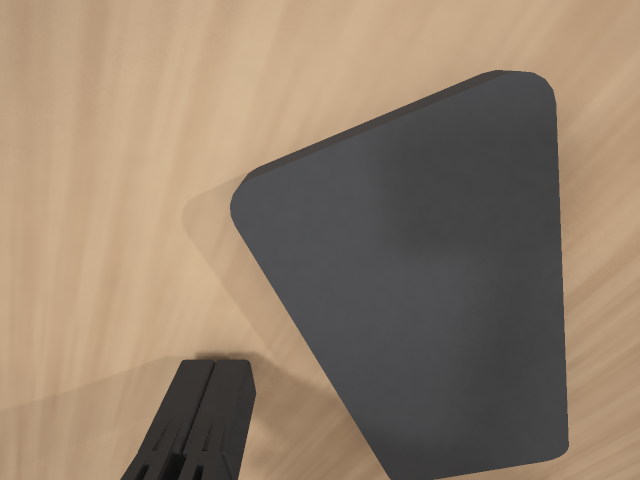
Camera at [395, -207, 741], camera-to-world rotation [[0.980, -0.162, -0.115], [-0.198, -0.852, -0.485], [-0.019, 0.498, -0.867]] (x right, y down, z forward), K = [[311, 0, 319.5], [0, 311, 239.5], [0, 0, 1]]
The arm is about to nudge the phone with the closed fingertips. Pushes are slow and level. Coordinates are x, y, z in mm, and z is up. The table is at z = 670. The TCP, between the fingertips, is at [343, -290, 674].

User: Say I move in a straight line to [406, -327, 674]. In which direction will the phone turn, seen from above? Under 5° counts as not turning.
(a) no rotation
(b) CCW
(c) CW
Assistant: b
